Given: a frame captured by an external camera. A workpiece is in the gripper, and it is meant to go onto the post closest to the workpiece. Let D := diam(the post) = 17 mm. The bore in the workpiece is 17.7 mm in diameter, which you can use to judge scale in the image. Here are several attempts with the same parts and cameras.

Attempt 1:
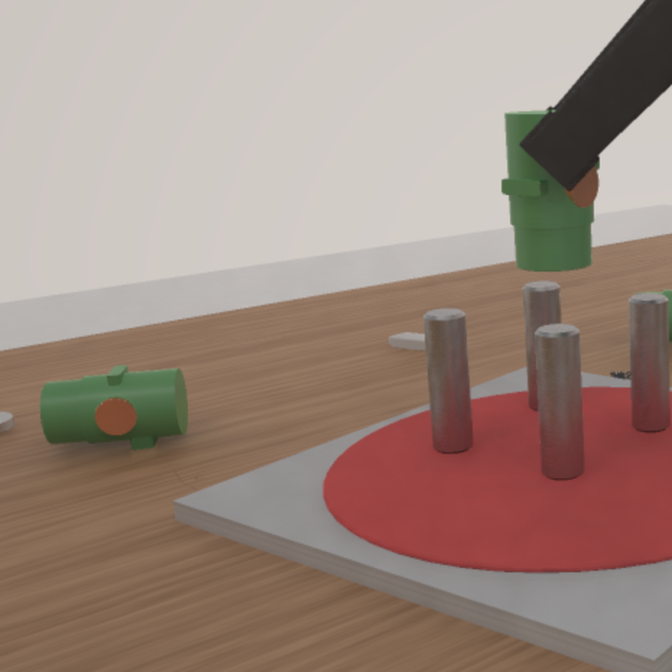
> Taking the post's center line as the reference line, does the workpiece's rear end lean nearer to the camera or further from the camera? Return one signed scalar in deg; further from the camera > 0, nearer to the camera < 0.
0.0
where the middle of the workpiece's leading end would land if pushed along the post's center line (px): (557, 328)
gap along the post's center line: 24.5 mm

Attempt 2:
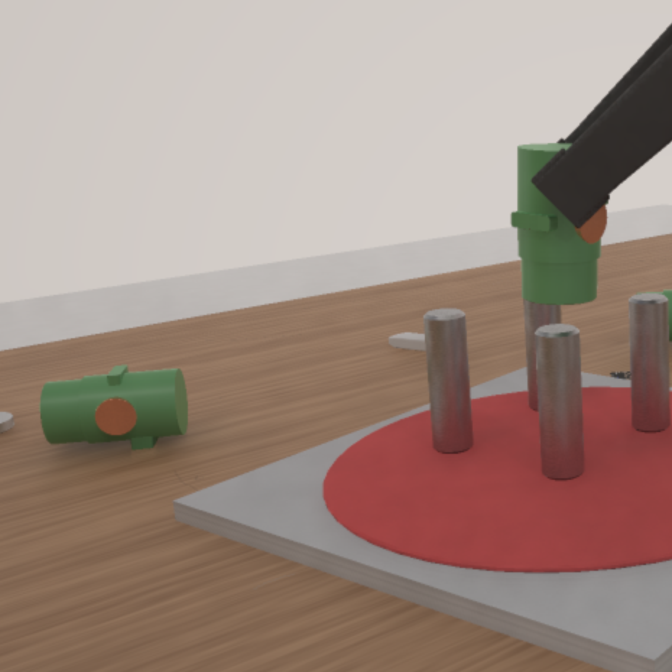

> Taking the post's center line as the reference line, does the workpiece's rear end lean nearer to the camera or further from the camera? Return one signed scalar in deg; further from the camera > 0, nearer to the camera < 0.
-0.9
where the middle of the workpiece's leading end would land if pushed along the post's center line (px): (560, 327)
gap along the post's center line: 11.9 mm

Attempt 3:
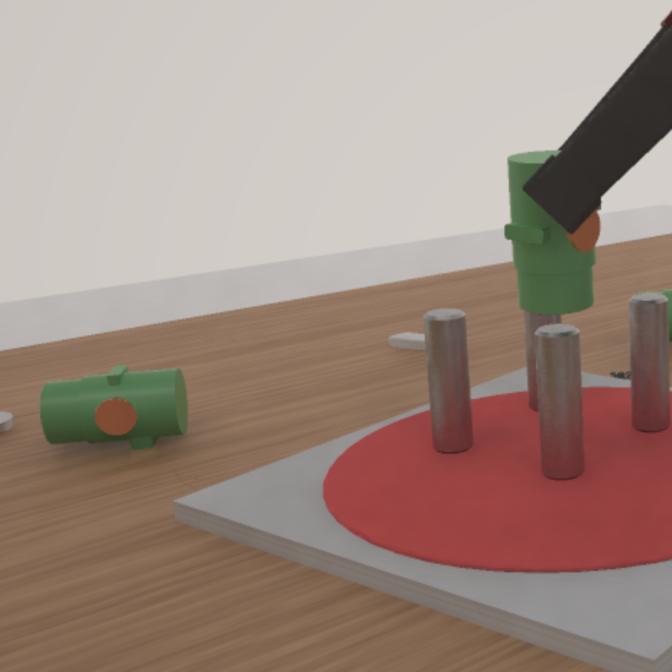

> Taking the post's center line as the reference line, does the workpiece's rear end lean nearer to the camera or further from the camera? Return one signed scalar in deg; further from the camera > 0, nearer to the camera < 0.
-3.9
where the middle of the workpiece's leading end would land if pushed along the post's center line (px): (557, 326)
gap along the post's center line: 8.7 mm

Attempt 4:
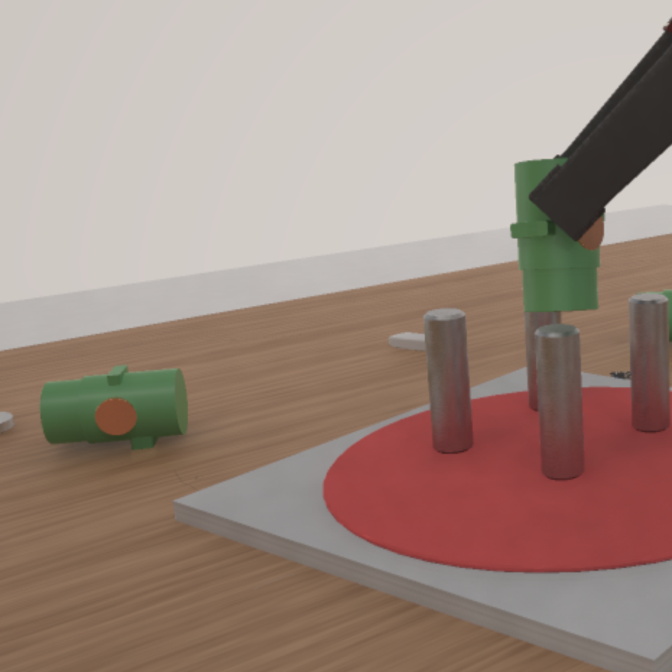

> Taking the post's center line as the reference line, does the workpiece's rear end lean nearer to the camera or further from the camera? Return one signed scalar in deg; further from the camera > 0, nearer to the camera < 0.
11.5
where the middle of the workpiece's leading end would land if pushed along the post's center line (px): (562, 325)
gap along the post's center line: 5.8 mm

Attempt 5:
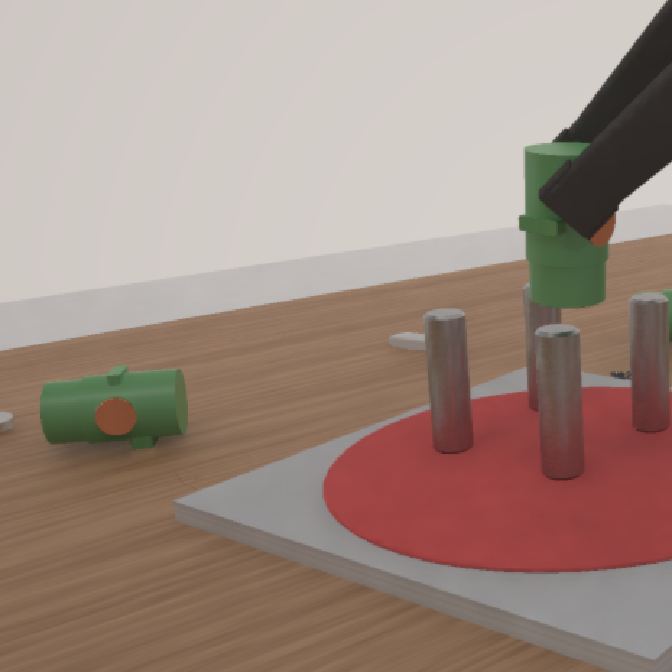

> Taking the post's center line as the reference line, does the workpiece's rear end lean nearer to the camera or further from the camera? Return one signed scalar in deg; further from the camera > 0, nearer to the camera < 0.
-4.2
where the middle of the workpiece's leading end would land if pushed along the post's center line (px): (569, 328)
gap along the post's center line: 11.9 mm

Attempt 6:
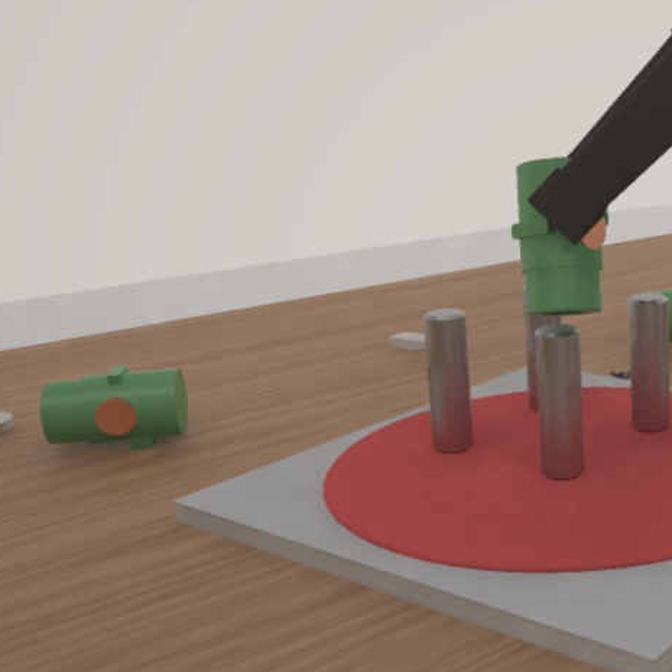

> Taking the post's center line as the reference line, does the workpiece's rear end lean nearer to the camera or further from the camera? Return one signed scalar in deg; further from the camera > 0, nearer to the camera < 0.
17.5
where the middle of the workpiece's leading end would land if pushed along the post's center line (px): (565, 328)
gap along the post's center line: 5.9 mm

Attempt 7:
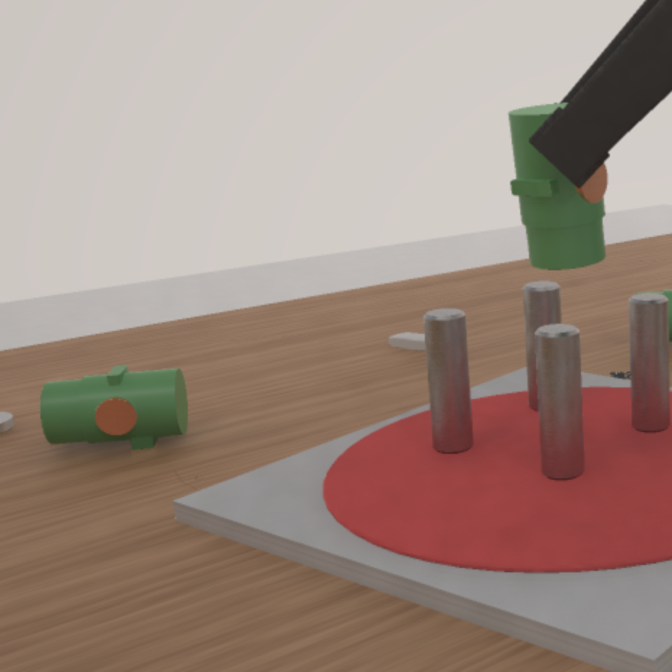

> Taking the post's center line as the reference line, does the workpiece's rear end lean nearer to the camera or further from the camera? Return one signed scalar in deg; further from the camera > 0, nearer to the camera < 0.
-4.0
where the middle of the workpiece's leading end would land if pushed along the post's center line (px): (570, 327)
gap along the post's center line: 26.1 mm

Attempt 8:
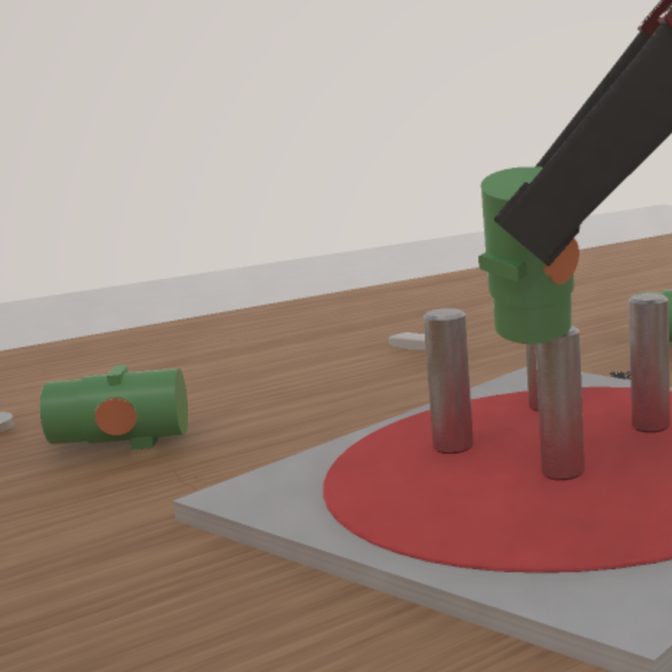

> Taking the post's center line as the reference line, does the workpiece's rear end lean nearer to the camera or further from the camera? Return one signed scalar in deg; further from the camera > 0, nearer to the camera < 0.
-16.1
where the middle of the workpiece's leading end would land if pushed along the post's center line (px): (533, 335)
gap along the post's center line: 4.0 mm
